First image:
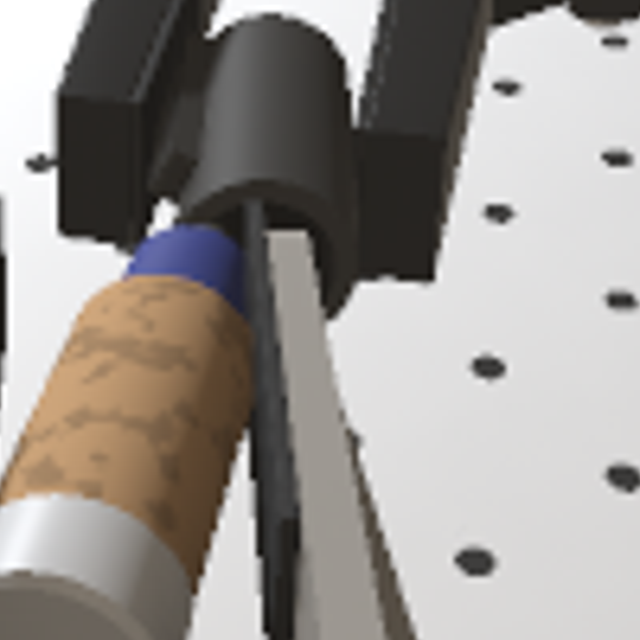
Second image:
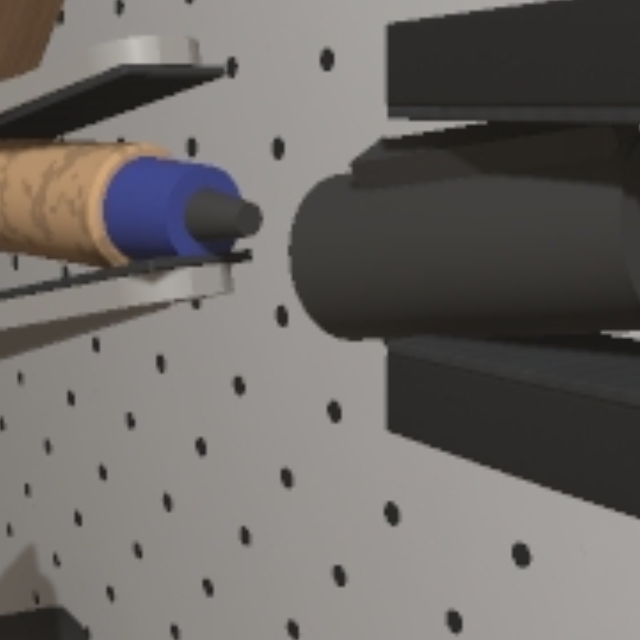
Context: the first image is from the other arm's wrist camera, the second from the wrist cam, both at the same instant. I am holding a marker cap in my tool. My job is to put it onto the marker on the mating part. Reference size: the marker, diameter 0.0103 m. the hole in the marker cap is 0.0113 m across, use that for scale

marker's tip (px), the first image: (209, 241)
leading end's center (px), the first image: (264, 265)
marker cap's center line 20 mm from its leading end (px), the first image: (268, 150)
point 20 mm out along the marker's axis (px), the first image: (253, 125)
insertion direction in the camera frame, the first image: [-0.22, 0.43, -0.87]
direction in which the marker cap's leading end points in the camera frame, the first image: [-0.08, 0.44, -0.90]
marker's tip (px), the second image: (249, 219)
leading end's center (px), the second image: (347, 257)
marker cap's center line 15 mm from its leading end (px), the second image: (479, 246)
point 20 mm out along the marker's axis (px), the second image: (417, 235)
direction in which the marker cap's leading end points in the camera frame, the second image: [-0.75, 0.14, 0.65]
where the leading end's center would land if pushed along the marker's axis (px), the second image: (294, 251)
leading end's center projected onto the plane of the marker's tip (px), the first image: (249, 310)
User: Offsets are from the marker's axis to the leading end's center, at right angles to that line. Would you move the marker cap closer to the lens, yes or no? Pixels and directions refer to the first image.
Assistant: Yes
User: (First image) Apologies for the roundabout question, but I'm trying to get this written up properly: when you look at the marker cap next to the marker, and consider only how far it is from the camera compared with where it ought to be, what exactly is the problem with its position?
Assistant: It's too far from the camera
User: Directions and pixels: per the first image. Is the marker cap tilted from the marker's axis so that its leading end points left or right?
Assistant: right
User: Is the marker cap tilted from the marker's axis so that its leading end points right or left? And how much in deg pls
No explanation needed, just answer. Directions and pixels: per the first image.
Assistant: 8° right
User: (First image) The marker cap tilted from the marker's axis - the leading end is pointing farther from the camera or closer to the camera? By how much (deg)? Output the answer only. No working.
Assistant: 2° closer
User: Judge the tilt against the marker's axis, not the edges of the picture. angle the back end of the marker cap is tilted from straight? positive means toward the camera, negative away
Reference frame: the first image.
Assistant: -2°
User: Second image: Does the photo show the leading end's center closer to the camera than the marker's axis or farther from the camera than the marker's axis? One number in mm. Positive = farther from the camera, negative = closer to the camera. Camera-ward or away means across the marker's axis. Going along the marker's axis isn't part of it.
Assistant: 6.0
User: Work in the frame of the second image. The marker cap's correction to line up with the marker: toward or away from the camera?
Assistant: Toward
